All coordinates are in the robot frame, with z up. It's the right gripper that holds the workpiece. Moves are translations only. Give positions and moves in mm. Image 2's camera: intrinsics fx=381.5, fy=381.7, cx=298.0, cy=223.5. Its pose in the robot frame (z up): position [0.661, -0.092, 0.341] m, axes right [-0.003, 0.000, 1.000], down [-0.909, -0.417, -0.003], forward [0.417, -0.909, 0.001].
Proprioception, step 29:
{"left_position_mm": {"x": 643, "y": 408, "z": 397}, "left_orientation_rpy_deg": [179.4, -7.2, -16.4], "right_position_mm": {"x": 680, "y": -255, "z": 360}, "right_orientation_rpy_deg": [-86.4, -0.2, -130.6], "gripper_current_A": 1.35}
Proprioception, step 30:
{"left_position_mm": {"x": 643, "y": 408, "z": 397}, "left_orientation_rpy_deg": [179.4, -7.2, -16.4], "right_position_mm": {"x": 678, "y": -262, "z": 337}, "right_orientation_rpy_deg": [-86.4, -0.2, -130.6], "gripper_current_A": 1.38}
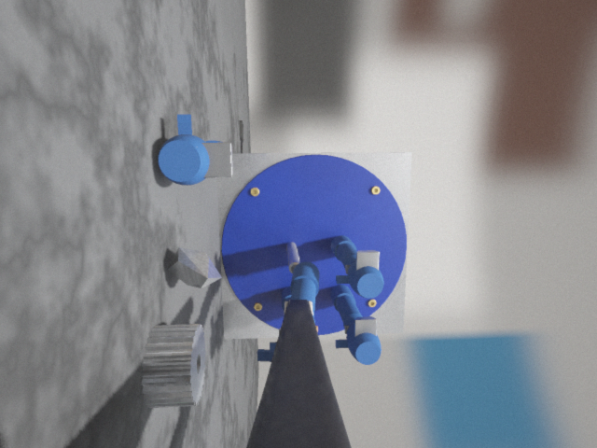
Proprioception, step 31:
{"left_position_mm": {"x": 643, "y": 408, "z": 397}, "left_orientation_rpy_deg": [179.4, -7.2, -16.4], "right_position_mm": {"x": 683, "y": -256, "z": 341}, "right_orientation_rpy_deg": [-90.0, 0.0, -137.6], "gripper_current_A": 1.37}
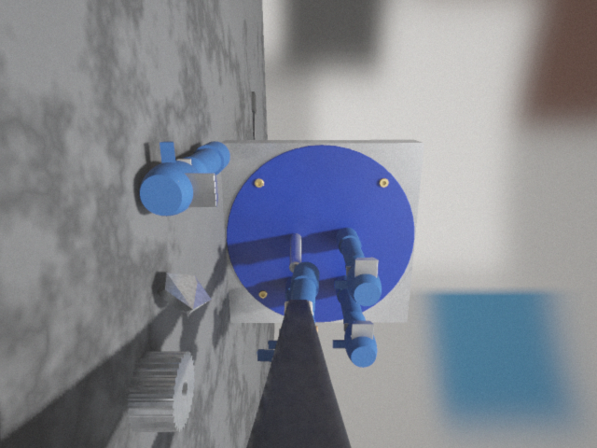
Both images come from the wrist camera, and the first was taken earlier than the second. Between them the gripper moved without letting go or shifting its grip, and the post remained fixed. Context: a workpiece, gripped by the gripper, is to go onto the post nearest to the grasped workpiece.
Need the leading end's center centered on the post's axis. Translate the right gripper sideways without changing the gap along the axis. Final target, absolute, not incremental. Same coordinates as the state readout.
{"x": 685, "y": -254, "z": 335}

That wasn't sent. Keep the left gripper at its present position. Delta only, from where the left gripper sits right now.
{"x": 0, "y": 0, "z": 0}

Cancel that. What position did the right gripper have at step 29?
{"x": 680, "y": -255, "z": 360}
